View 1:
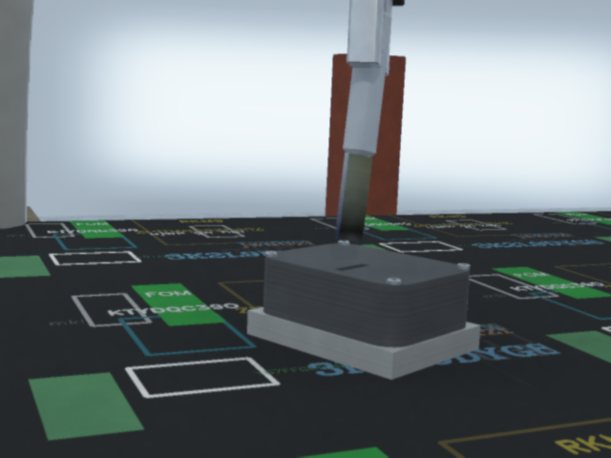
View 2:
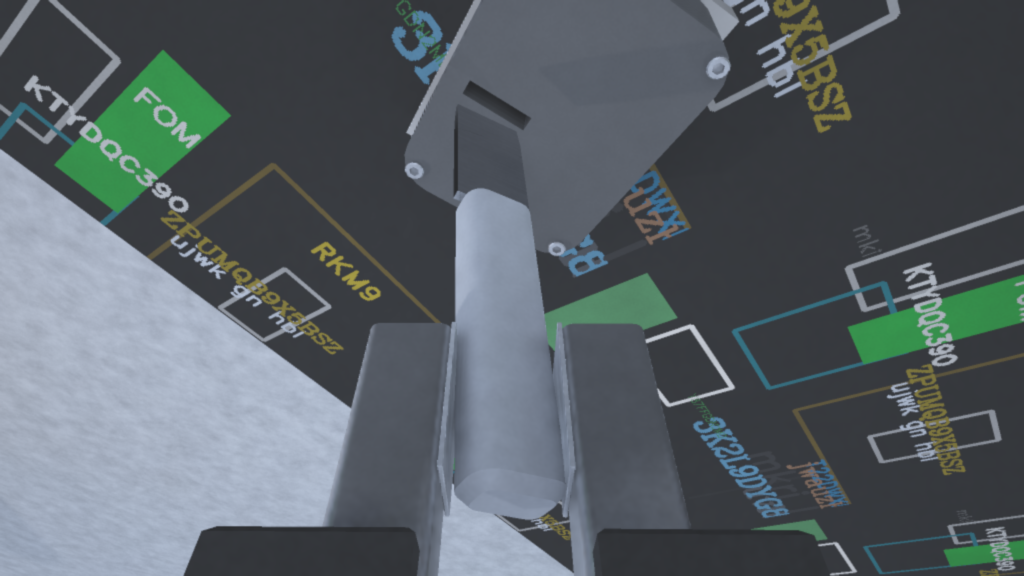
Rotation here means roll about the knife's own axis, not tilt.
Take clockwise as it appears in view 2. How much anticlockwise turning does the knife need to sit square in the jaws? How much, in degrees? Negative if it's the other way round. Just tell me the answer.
+29
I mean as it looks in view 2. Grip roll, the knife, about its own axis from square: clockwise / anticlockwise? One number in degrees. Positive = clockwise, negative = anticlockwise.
+29
